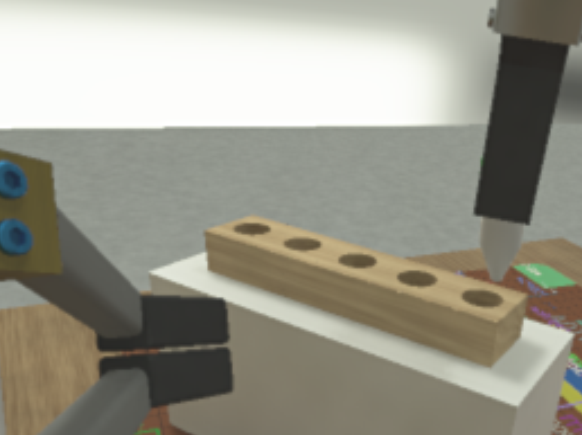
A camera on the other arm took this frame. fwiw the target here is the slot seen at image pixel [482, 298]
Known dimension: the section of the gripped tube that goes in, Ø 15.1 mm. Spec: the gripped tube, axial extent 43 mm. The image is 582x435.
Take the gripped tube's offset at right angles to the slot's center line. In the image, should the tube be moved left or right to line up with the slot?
Left
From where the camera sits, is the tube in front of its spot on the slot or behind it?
in front
